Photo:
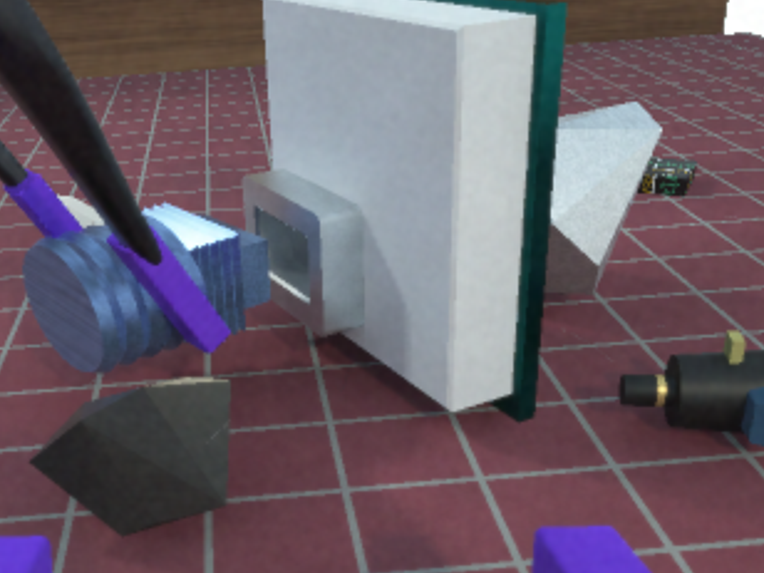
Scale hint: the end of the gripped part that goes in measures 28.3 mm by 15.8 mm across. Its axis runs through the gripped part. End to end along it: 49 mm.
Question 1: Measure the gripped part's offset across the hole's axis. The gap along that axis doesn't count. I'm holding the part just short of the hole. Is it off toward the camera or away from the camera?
It's off away from the camera.
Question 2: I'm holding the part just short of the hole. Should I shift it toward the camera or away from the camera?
I should shift it toward the camera.
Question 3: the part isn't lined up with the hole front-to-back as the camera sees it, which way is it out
back, away from the camera
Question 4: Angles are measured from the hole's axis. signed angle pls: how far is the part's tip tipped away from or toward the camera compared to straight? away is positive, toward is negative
+10.0°
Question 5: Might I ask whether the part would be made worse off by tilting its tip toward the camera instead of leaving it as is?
No
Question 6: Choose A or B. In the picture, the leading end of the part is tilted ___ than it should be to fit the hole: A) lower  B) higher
B
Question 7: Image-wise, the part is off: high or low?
High
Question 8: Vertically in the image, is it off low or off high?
High
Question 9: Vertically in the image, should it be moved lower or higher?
Lower
